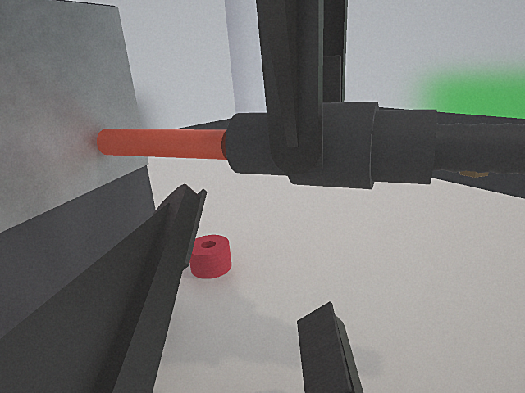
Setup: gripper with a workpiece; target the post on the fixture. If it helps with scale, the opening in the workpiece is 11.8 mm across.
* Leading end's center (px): (238, 143)
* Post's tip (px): (228, 144)
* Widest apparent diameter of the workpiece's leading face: 60 px
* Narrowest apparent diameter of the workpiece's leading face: 26 px
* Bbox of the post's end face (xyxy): [221, 129, 235, 159]
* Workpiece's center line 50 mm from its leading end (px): (384, 146)
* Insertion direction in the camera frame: [-0.93, -0.07, 0.37]
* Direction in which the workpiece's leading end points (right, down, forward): [-0.93, -0.07, 0.37]
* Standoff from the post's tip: 5 mm
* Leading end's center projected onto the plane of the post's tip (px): (227, 143)
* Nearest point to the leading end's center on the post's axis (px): (239, 145)

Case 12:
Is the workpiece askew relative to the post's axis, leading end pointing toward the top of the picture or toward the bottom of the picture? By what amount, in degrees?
0°
